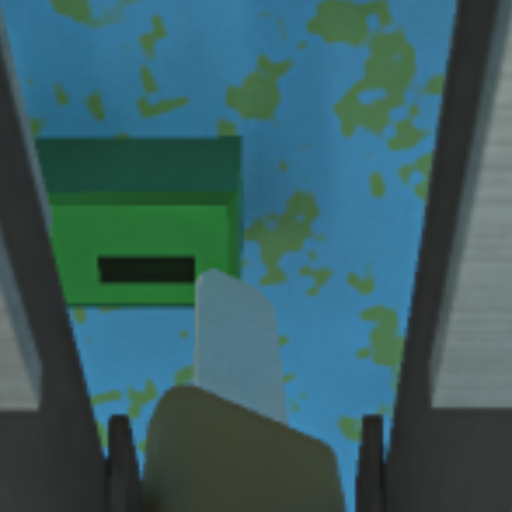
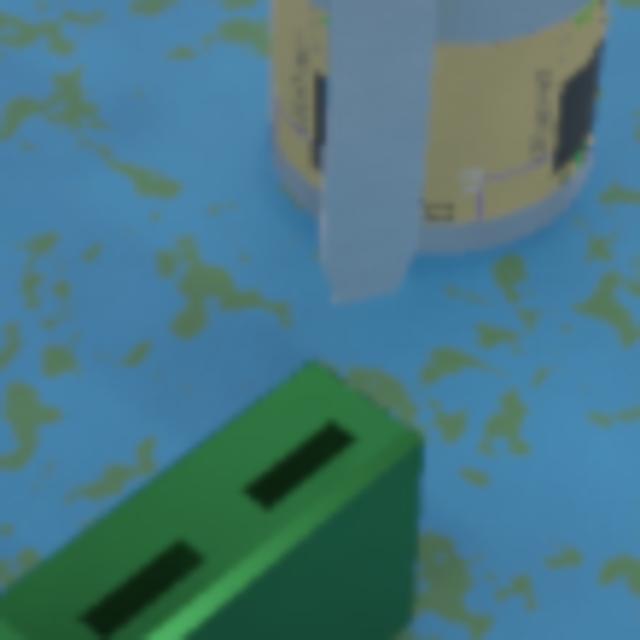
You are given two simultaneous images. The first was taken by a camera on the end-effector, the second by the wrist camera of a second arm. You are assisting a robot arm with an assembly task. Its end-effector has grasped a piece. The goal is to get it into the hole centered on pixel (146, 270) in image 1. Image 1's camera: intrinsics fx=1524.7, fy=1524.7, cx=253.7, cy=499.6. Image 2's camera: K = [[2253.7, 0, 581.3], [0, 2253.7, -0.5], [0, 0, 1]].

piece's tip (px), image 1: (234, 280)
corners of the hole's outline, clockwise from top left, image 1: (97, 256), (194, 256), (195, 284), (99, 284)
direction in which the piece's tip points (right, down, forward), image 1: [-0.03, -0.43, 0.90]
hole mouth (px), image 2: (300, 464)
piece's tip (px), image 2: (366, 296)
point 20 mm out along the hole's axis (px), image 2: (302, 355)
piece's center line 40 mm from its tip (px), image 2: (381, 46)
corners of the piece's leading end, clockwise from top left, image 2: (335, 302), (395, 288), (397, 291), (337, 305)
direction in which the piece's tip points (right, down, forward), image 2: [-0.10, 0.82, 0.57]
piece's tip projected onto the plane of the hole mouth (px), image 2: (363, 384)
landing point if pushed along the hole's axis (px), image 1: (237, 249)
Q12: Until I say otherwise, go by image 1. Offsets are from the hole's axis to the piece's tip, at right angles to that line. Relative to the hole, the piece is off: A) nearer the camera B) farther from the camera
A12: A
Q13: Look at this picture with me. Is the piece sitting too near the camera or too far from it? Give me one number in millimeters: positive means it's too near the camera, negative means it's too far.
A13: +6.5 mm
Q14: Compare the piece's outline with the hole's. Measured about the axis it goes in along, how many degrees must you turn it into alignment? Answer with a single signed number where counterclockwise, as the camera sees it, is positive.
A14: +26 degrees
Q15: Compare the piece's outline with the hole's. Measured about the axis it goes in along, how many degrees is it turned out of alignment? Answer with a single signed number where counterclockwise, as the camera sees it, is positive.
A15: -26 degrees
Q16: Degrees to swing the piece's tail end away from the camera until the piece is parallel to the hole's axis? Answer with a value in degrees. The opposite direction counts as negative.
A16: 1
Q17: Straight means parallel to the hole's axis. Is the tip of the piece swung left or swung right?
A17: It's swung left.
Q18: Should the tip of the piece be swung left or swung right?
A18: It should be swung right.
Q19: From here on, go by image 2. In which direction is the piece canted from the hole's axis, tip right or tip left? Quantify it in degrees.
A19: left, 1°
